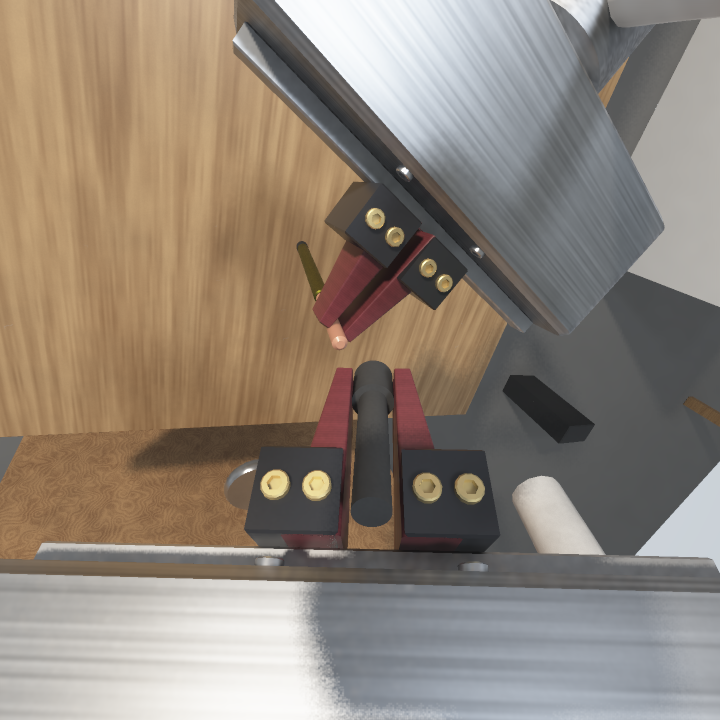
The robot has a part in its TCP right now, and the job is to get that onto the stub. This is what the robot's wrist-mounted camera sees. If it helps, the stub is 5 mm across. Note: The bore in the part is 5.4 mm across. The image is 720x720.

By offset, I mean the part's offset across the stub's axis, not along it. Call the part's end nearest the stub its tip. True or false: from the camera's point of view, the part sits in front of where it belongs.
False
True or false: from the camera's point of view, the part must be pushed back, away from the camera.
False
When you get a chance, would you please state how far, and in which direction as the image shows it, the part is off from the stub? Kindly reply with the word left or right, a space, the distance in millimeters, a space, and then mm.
right 5.2 mm
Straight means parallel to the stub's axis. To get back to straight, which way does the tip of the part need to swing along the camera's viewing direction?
Toward the camera
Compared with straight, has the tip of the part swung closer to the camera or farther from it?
farther
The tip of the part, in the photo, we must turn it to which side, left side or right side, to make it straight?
left
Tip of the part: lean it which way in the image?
Left
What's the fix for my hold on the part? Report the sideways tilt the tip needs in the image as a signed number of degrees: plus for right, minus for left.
-13°
